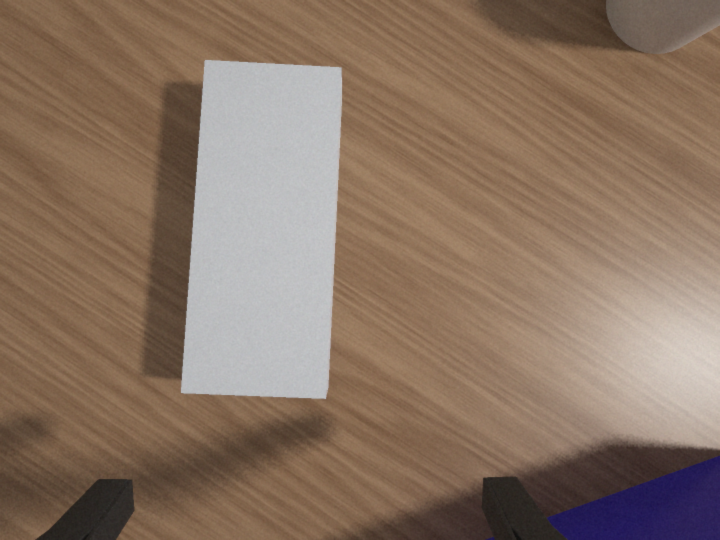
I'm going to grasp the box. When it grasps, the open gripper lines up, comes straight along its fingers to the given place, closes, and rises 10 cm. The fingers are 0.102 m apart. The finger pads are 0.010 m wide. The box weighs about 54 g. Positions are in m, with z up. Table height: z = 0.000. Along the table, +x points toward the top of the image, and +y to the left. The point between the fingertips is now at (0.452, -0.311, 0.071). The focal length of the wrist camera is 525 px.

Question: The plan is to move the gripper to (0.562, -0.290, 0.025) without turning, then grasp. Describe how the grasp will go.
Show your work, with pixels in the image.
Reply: Open fingertips: (137, 169) and (395, 171)
Their height above the table: 0.025 m
Way in: clear.
The fingers overlap it by 0.008 m from their tips.
Width at the pads: 0.053 m
Once gripped, the pads press on it head-on.
Weight: about 54 g
Center of mass: (269, 231)
The pads can hold that.
Answer: It's held firmly, and lifts cleanly.
